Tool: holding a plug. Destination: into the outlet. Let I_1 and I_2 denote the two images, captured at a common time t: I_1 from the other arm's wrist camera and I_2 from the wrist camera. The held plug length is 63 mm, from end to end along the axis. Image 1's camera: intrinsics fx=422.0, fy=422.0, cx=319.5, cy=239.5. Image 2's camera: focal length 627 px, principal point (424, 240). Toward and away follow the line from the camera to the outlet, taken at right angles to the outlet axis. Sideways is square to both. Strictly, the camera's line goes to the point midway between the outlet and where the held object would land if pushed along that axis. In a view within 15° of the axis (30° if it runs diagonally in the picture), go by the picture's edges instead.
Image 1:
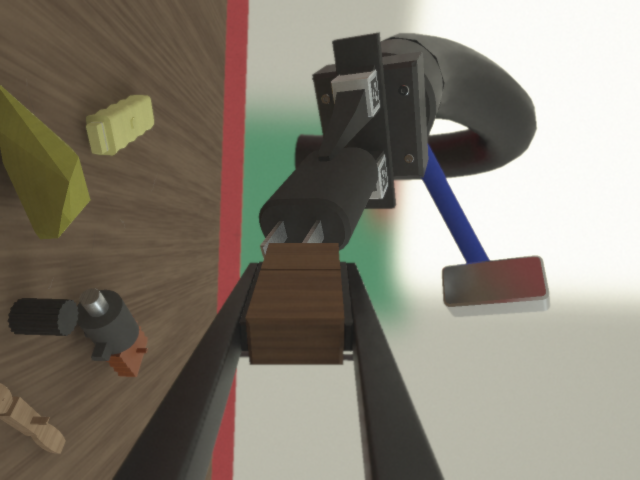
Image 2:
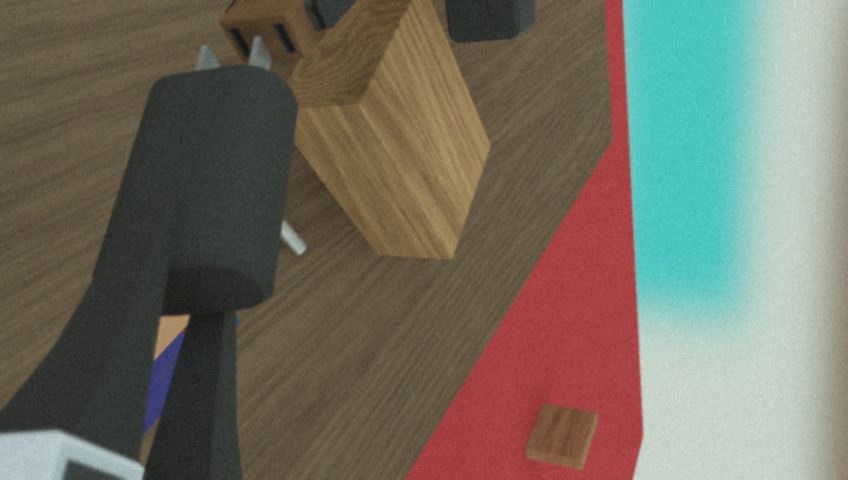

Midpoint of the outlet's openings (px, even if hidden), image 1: (304, 260)
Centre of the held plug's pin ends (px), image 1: (283, 255)
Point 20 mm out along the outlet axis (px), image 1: (306, 234)
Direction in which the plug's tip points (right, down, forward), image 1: [-0.30, 0.52, -0.80]
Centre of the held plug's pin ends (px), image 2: (237, 50)
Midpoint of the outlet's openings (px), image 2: (262, 40)
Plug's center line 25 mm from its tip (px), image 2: (218, 132)
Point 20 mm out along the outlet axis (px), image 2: (216, 96)
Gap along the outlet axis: 2.6 mm
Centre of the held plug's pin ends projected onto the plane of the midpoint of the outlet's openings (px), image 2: (242, 43)
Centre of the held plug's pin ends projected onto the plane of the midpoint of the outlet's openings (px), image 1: (282, 259)

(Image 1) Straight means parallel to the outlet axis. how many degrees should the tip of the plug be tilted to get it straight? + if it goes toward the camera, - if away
+13°

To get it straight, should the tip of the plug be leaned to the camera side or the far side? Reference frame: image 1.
Lean it 13° to the camera side.

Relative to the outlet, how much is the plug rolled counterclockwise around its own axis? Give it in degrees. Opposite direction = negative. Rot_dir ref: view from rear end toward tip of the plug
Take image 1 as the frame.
-9
